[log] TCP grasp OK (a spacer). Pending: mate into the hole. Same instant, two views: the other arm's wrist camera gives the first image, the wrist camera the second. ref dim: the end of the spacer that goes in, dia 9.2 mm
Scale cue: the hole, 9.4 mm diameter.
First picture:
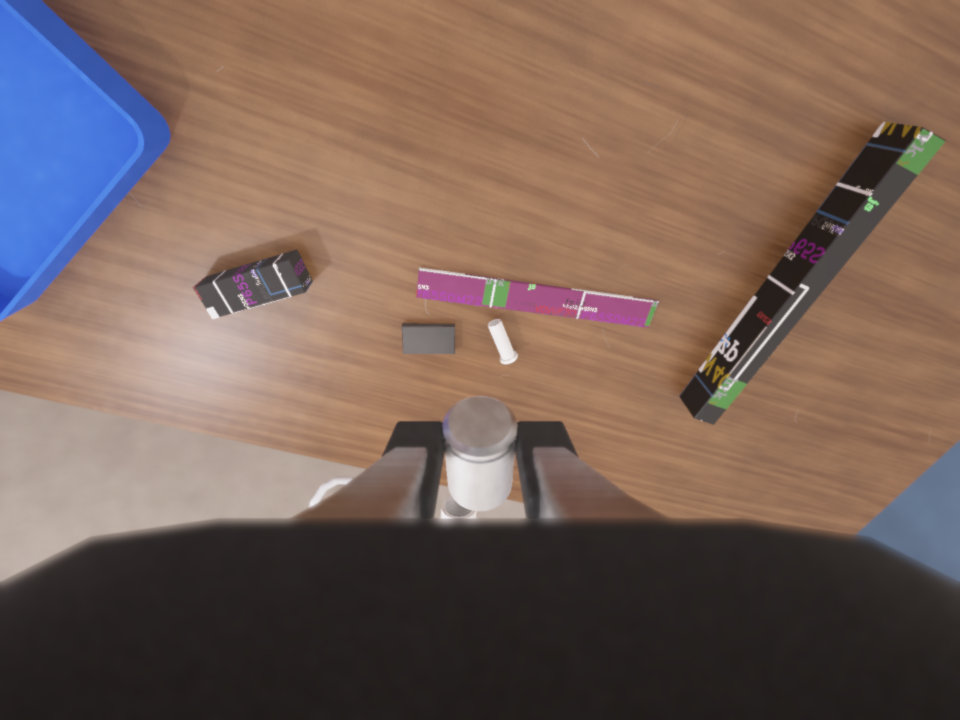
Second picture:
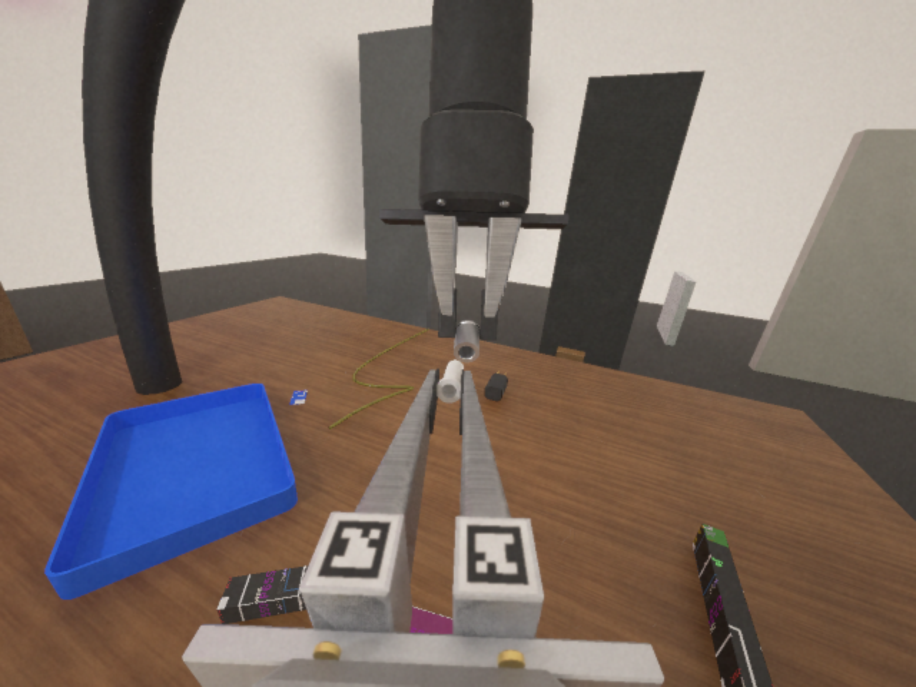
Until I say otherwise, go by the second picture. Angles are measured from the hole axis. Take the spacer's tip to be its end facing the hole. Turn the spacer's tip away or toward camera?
toward

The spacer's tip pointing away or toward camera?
away

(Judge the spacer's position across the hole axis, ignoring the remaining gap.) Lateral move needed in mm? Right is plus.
5 mm

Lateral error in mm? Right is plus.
-5 mm

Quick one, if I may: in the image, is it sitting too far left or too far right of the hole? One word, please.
left

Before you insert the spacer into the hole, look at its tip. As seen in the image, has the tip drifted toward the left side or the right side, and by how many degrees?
The right side, 3 degrees

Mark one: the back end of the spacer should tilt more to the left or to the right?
right

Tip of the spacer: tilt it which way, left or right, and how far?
3° to the left
